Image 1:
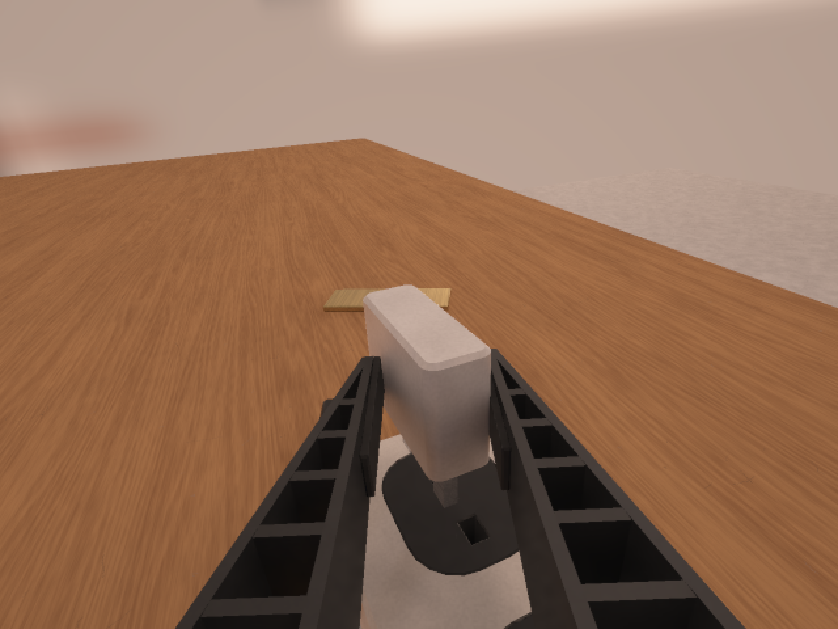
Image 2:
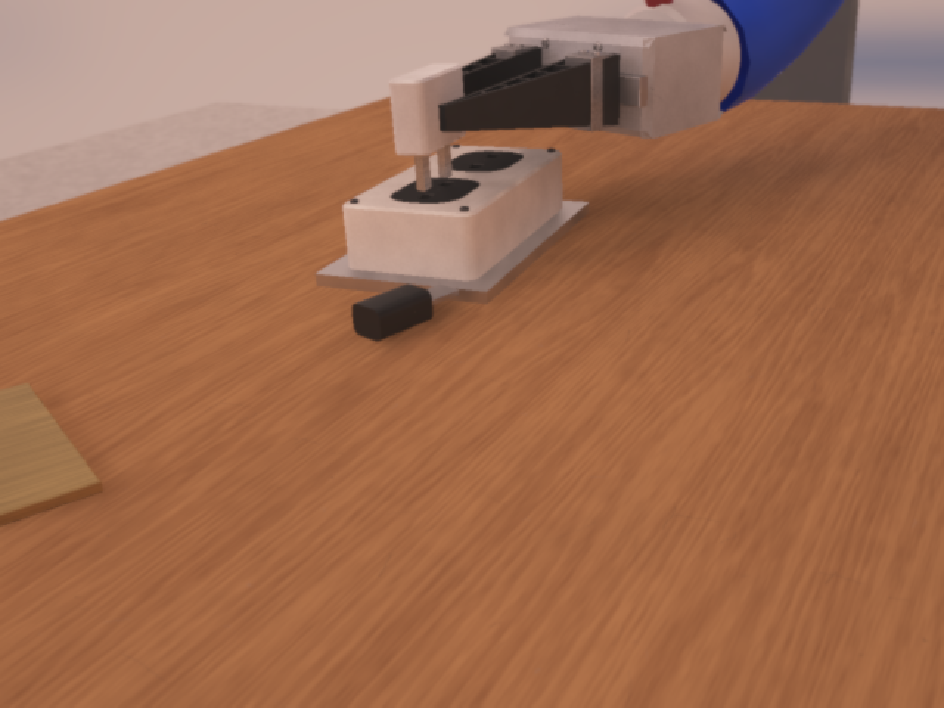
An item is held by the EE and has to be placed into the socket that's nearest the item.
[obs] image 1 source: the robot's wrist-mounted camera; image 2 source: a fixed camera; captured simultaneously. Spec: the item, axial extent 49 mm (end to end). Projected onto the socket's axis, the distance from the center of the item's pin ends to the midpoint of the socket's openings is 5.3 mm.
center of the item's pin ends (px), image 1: (428, 470)
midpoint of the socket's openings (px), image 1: (453, 498)
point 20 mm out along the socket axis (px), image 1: (450, 443)
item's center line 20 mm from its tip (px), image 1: (424, 414)
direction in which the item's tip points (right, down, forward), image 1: [0.07, 0.89, 0.45]
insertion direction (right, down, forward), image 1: [0.07, 0.89, 0.45]
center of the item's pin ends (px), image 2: (435, 183)
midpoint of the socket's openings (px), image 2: (435, 190)
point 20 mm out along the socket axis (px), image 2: (432, 146)
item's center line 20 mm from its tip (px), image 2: (431, 138)
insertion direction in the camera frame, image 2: [0.05, 0.91, 0.41]
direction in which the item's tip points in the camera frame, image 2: [0.06, 0.91, 0.40]
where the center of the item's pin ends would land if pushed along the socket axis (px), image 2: (436, 194)
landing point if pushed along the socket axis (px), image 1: (429, 484)
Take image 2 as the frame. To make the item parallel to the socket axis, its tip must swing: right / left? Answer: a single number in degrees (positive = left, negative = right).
1
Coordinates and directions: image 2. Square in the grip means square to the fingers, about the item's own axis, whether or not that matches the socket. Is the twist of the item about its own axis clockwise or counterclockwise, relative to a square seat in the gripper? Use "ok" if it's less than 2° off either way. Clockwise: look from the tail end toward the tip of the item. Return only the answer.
counterclockwise
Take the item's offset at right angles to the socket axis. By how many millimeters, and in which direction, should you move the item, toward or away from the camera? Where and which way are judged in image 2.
8.6 mm away from the camera
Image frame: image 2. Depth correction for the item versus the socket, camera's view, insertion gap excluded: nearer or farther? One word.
farther
